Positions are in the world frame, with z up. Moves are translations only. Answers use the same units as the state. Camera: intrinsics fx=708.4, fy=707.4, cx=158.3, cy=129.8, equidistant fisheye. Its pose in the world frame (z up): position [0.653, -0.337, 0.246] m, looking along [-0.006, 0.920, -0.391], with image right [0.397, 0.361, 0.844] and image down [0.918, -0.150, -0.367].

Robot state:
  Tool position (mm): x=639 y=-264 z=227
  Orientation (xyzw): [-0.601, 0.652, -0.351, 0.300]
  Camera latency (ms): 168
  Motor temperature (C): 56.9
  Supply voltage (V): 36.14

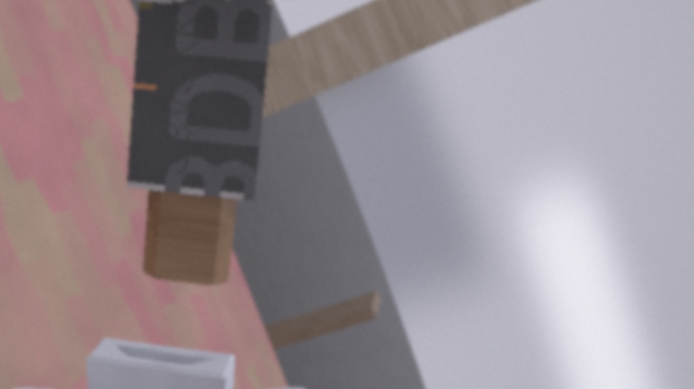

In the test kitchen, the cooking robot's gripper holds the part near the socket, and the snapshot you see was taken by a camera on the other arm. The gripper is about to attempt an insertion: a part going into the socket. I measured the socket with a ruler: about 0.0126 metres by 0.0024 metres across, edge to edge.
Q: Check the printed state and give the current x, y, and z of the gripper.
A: x=639 y=-264 z=227

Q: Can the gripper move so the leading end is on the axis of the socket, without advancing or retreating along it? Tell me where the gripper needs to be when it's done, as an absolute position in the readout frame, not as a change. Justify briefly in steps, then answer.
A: Now at x=639 y=-264 z=227
Move by x=-1 y=-1 z=-2
x: 639 - 1 = 638
y: -264 - 1 = -265
z: 227 - 2 = 225
Final answer: x=638 y=-265 z=225

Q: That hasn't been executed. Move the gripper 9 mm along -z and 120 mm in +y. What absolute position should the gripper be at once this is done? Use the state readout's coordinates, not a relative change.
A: x=639 y=-144 z=218
